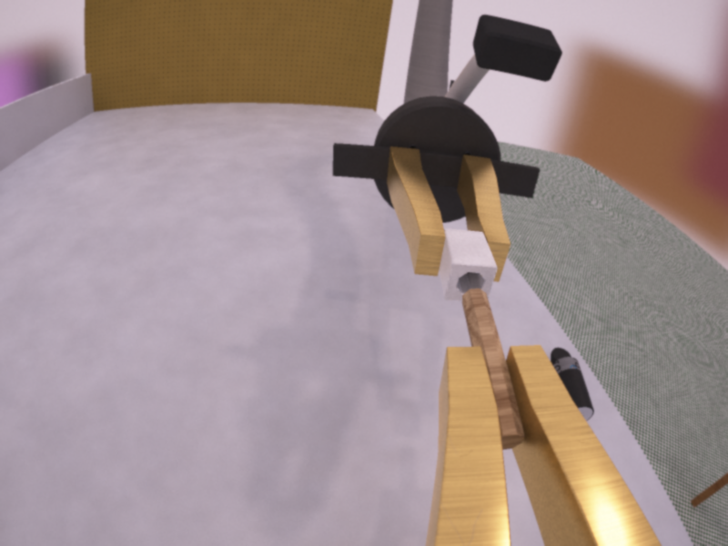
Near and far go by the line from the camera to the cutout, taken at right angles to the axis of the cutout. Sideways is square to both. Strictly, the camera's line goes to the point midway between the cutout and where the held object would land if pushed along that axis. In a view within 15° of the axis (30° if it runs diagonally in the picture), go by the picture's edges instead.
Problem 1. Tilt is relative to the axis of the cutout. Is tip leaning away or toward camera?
toward
